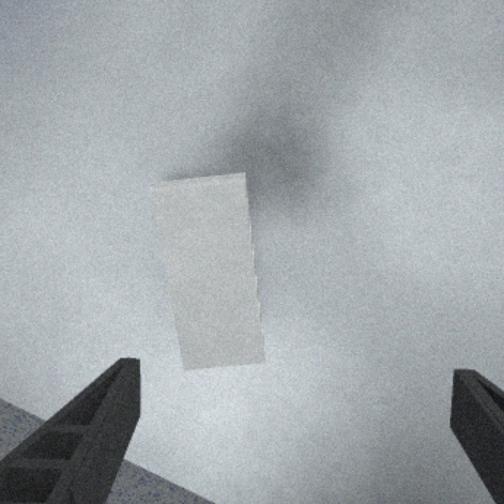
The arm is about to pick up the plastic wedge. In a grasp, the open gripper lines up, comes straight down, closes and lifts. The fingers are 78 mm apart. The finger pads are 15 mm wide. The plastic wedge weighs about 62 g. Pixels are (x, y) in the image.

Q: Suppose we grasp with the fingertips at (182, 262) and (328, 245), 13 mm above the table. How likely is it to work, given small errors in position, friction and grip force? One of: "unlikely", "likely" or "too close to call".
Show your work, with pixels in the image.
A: Way in: a finger hits the plastic wedge at (178, 251).
Answer: unlikely
